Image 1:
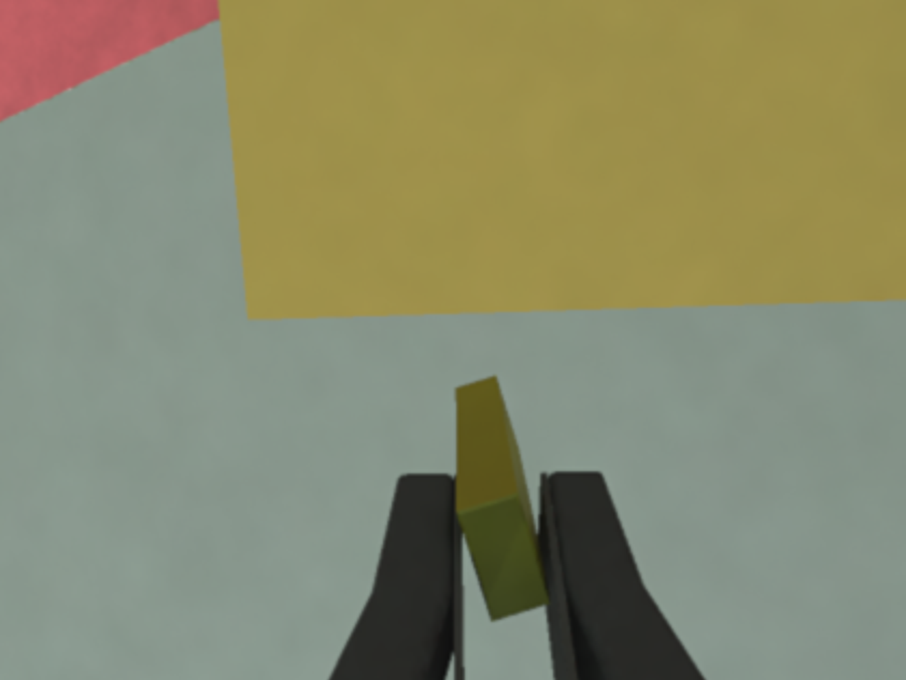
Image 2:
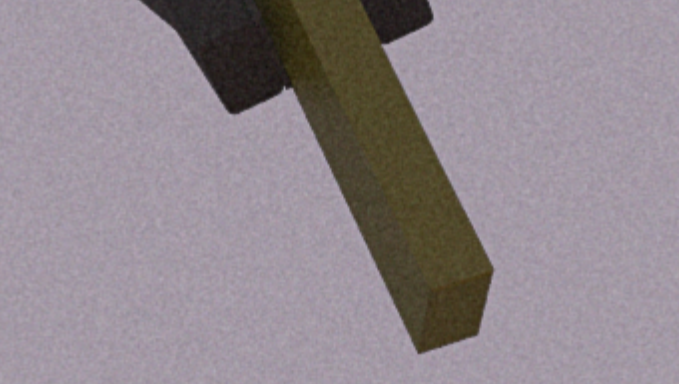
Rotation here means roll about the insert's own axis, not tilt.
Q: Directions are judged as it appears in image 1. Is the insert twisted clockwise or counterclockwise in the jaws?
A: Counterclockwise

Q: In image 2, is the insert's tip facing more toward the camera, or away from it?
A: Toward

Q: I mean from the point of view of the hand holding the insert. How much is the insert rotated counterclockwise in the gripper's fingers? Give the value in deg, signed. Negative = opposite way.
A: 17

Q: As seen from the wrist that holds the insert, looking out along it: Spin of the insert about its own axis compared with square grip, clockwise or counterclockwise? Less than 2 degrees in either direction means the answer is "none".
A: Counterclockwise
